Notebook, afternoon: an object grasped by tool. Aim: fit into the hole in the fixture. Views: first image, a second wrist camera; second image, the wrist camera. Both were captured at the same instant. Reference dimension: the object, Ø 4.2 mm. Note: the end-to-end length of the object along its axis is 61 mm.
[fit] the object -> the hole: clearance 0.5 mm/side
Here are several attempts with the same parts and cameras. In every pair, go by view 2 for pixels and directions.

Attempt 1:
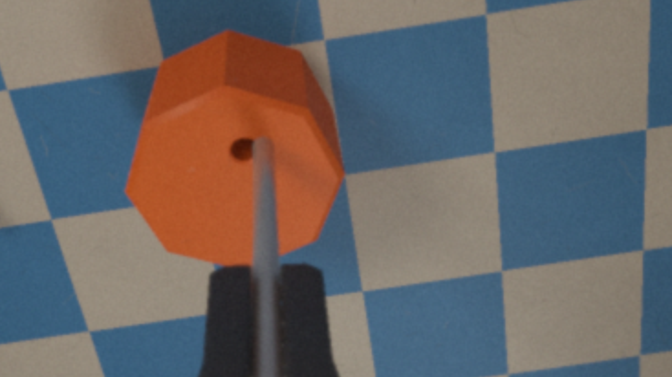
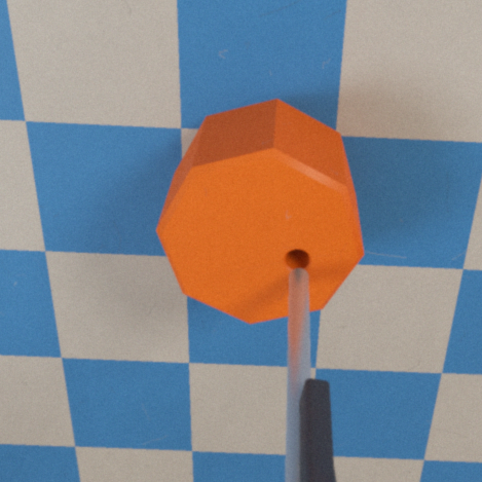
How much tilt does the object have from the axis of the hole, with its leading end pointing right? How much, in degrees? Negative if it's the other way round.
0
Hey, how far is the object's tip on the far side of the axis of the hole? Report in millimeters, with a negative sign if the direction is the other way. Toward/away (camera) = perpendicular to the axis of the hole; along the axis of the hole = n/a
3.8
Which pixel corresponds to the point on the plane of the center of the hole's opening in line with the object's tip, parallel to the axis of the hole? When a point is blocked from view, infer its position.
[298, 275]

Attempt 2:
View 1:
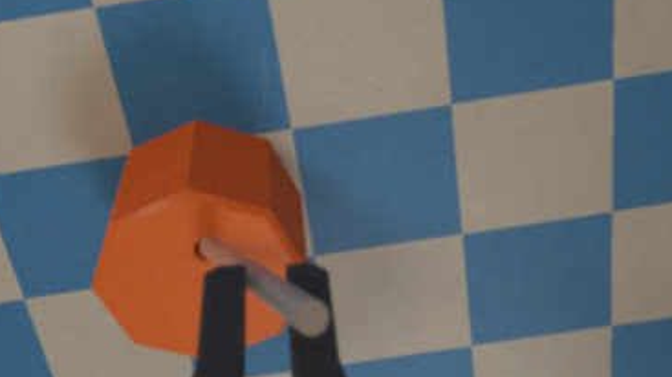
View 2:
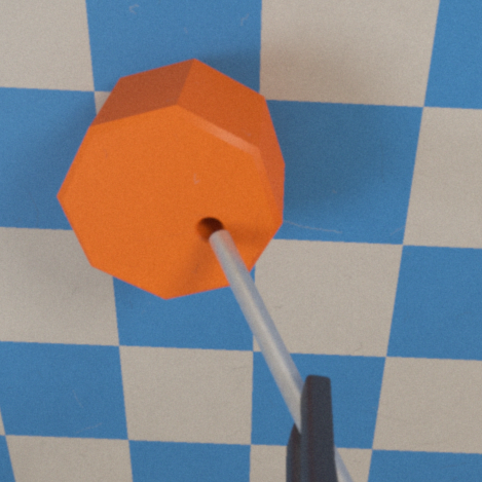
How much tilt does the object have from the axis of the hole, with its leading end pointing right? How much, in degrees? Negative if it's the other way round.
-29
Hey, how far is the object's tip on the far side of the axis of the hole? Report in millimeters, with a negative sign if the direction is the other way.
0.5
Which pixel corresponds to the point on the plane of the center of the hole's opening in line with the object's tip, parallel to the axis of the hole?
[219, 233]
